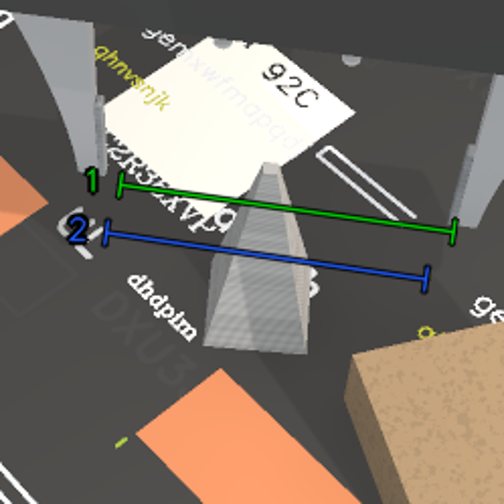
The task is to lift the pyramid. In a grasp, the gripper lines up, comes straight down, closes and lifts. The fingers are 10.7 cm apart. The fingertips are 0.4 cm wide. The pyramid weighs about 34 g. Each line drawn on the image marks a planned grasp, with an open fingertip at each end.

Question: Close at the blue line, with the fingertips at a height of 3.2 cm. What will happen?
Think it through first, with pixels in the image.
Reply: Open fingertips: (106, 232) and (425, 279)
Way in: clear.
The fingers overlap it by 4.6 cm from their tips.
Width at the pads: 2.2 cm
Once gripped, the pads press on it about 10° from head-on.
Weight: about 34 g
Center of mass: (261, 271), 0.0 cm horizontally from the middle of where it's gripped
The pads can hold that.
Answer: It's held firmly, and lifts cleanly.
